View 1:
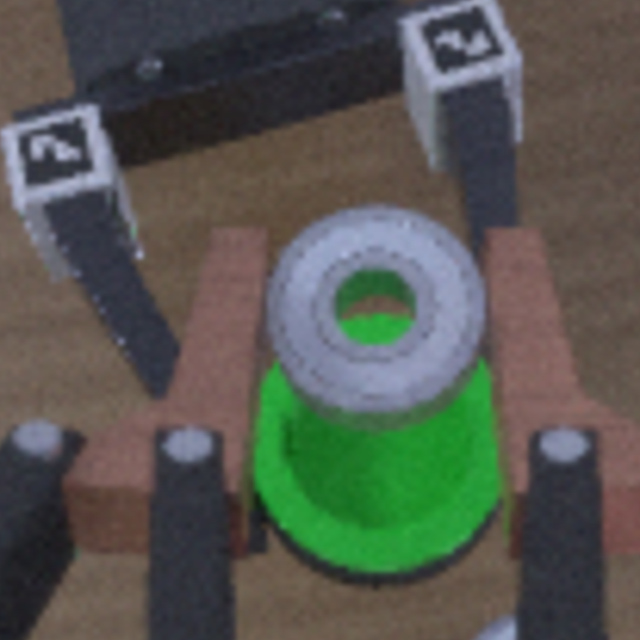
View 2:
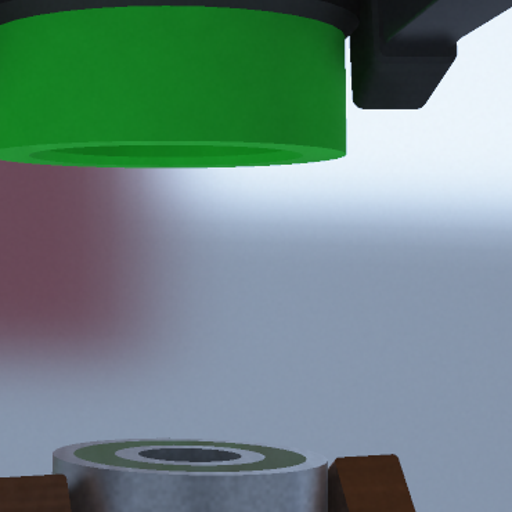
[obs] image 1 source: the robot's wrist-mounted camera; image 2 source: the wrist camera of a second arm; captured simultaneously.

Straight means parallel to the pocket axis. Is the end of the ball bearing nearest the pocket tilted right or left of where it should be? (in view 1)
right
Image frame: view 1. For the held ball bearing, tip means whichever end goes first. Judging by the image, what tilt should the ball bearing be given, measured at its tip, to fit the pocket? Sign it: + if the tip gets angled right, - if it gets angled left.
-2°
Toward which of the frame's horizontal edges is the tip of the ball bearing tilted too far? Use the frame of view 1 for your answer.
Toward the bottom edge
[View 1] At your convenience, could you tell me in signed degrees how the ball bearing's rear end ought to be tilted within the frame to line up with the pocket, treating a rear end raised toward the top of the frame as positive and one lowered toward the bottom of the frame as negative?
-2°
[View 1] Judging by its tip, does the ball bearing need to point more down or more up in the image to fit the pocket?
up
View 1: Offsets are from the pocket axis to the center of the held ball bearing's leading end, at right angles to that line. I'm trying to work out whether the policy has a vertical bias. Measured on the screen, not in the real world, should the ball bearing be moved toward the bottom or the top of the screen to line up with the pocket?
Bottom
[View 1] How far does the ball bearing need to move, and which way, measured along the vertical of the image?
8 mm toward the bottom
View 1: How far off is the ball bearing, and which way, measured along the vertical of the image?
8 mm toward the top
